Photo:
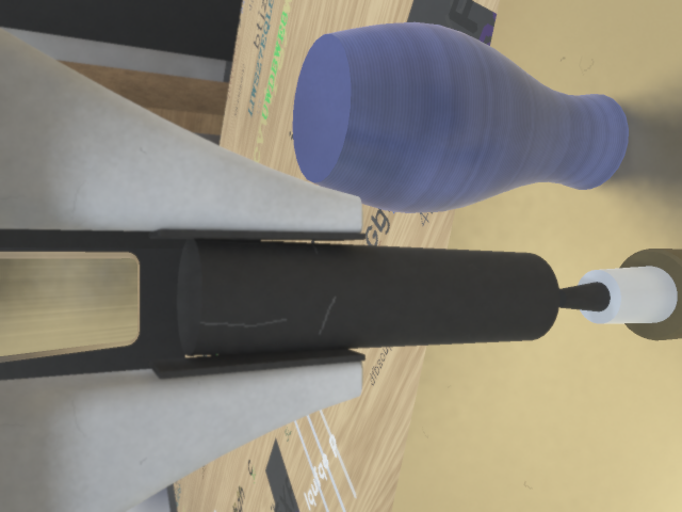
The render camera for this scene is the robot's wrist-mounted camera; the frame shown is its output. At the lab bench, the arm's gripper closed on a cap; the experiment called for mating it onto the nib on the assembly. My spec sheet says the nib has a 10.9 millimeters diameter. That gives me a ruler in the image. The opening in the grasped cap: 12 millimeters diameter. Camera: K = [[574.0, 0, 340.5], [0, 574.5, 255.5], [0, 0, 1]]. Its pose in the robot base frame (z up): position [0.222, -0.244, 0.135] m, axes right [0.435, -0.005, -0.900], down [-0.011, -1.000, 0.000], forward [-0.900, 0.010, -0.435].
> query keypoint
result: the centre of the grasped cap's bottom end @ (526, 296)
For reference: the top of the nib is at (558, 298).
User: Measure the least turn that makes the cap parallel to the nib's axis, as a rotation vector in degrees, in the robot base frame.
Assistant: [2, -1, 0]
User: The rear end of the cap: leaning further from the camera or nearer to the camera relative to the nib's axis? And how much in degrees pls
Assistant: nearer, 1°
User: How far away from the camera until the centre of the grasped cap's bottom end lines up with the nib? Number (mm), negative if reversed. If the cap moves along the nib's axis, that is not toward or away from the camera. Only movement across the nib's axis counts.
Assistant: 1.8
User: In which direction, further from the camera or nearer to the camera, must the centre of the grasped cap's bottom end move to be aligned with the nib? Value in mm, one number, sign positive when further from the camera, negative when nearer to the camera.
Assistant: 1.8
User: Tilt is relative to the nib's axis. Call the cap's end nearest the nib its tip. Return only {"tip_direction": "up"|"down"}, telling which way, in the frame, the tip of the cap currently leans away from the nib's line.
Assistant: {"tip_direction": "down"}
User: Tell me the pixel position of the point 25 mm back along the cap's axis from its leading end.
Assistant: (397, 296)
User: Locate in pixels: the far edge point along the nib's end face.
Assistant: (551, 298)
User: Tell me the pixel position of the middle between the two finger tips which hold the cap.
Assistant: (352, 295)
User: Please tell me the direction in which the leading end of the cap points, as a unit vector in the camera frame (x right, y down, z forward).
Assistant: [0.89, 0.03, 0.45]
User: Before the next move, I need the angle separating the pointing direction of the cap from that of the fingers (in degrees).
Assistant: 2°
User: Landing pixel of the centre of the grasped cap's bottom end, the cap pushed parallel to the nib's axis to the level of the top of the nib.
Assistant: (566, 294)
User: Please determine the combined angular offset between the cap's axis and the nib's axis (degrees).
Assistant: 2°
